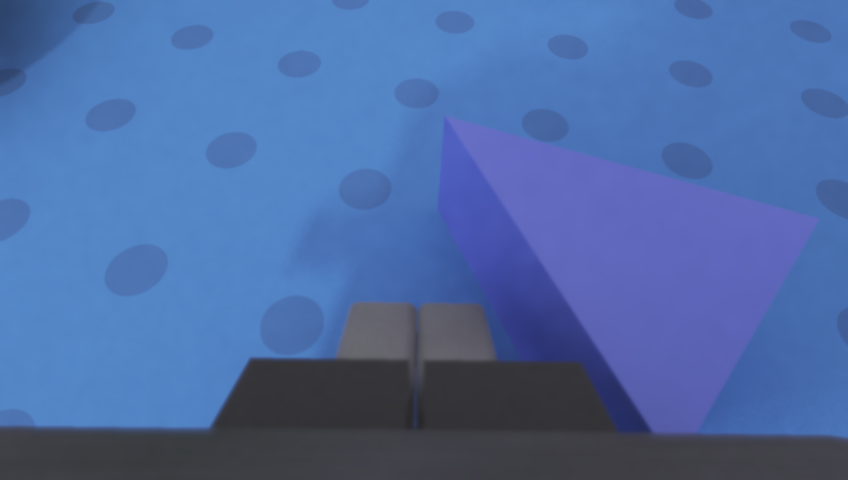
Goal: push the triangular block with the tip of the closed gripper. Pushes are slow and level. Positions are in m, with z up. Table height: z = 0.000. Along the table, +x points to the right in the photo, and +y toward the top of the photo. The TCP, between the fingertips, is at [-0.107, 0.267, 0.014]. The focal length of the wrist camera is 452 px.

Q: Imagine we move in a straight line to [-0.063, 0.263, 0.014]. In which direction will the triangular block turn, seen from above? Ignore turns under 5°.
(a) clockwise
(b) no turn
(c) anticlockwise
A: c

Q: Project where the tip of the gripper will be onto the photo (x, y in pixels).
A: [624, 357]

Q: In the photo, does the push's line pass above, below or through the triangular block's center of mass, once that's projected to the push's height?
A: Below it

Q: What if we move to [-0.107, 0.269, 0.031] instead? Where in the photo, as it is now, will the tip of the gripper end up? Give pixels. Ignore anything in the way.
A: [417, 292]

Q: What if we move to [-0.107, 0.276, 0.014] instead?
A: [417, 297]

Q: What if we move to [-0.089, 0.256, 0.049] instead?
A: [547, 321]

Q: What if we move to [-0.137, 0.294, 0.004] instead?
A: [304, 253]
